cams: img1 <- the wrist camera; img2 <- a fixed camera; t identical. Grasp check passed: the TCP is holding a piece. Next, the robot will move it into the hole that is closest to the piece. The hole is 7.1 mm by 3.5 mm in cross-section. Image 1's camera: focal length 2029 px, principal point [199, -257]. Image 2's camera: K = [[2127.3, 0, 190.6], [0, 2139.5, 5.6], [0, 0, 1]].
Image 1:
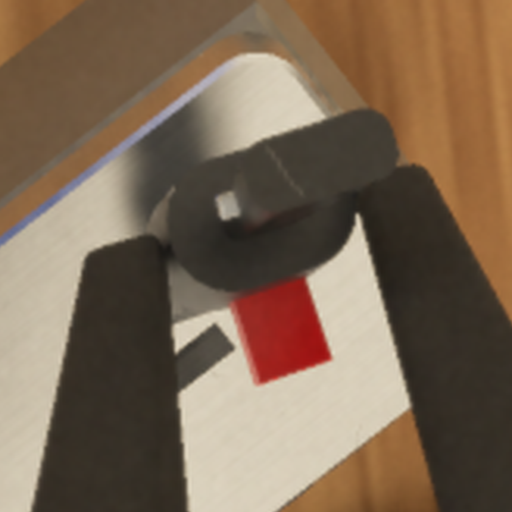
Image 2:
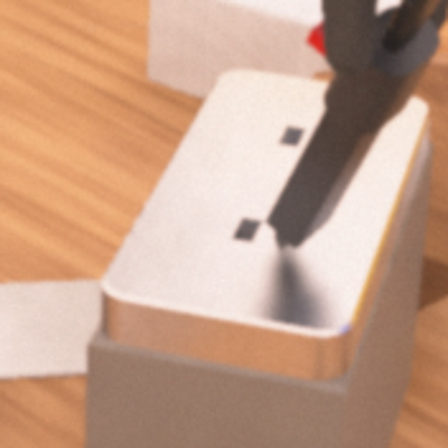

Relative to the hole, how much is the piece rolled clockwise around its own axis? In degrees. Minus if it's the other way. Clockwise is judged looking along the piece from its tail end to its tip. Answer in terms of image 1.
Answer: +22.0
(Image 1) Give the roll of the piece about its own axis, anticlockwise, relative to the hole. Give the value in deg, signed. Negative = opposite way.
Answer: -22.0
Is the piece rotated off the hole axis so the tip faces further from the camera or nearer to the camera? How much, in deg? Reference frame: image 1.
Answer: further, 26.1°
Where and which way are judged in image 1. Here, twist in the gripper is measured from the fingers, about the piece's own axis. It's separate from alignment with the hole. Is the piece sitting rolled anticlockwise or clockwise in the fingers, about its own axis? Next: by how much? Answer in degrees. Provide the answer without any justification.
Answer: anticlockwise, 4.0°
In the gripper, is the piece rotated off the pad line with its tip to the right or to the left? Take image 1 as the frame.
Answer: left
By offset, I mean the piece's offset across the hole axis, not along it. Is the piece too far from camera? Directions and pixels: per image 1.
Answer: No
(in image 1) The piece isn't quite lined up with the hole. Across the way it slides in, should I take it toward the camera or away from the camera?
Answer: away
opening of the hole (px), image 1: [197, 357]
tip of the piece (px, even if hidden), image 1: [183, 285]
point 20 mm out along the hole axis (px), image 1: [217, 453]
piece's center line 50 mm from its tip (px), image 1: [260, 215]
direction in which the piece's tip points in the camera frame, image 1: [-0.12, 0.35, 0.93]
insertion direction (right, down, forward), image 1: [-0.09, -0.11, 0.99]
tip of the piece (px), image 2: [284, 244]
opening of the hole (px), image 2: [247, 229]
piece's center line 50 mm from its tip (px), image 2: [395, 45]
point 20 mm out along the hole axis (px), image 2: [253, 117]
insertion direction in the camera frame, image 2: [-0.04, 0.90, 0.43]
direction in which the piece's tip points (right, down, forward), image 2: [-0.28, 0.63, 0.72]
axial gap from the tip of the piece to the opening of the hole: 1 mm
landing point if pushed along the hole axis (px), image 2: [283, 248]
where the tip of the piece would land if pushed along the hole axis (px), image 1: [182, 283]
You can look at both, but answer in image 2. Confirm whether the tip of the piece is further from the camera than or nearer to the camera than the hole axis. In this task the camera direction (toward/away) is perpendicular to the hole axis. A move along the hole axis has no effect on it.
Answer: nearer
